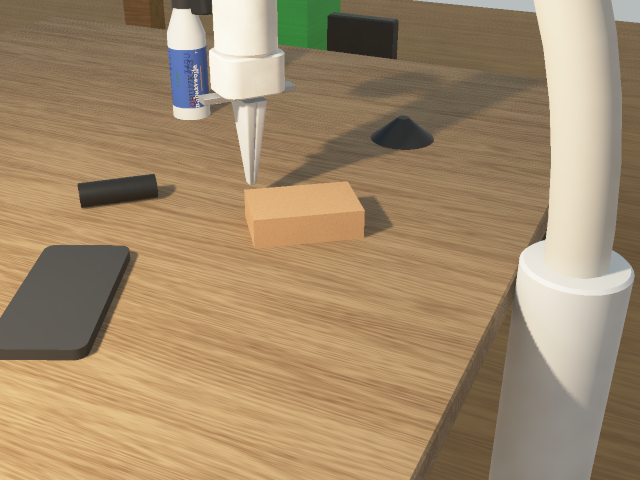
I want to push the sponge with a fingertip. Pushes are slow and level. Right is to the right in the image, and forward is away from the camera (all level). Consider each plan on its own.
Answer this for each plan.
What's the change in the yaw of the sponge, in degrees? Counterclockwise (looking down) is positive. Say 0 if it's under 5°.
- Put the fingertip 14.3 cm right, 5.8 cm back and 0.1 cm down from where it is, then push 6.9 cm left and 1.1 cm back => -6
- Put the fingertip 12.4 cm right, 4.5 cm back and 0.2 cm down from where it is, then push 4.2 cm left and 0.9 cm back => 0
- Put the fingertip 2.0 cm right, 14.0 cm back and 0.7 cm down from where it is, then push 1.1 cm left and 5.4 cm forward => -17
